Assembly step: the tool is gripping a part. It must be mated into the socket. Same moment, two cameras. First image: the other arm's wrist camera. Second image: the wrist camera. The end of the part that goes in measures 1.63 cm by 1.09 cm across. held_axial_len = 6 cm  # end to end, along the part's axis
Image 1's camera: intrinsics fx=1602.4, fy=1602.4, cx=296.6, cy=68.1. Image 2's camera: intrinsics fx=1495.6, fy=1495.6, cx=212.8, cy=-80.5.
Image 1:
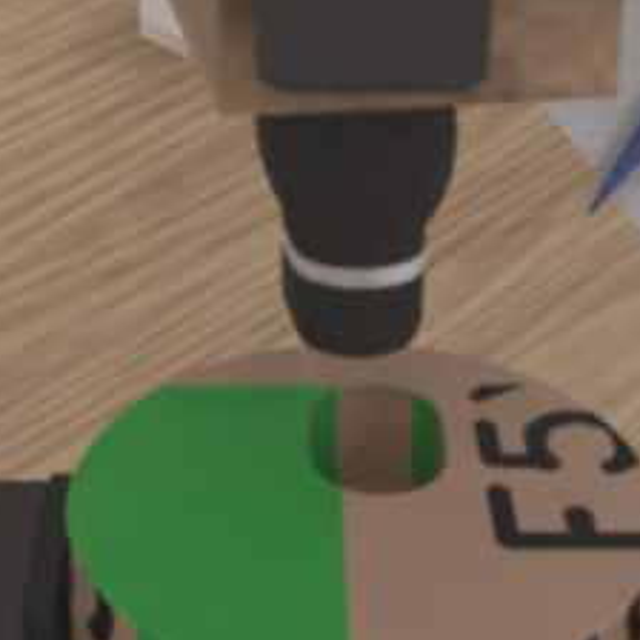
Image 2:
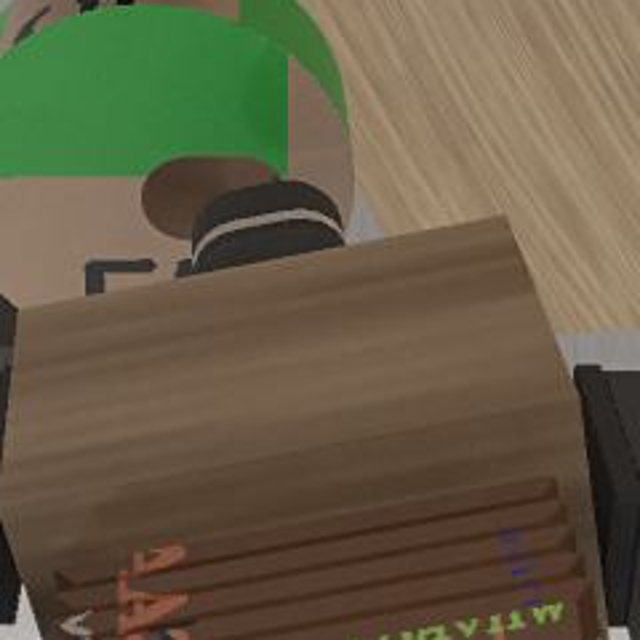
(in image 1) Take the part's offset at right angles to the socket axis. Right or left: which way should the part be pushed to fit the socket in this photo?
It should be pushed to the right.
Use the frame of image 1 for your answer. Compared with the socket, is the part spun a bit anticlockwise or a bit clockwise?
anticlockwise
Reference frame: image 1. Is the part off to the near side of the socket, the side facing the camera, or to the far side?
far
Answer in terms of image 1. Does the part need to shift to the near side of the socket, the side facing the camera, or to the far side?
near
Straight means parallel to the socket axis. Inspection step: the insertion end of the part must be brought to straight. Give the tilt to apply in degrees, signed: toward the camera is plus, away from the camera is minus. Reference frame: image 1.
-3.8°
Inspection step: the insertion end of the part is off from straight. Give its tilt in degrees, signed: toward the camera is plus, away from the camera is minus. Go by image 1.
3.8°
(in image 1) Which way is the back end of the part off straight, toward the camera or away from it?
Away from the camera, by 3.8°.
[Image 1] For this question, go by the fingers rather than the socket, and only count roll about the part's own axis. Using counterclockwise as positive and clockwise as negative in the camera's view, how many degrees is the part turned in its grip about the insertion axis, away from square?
+10.5°
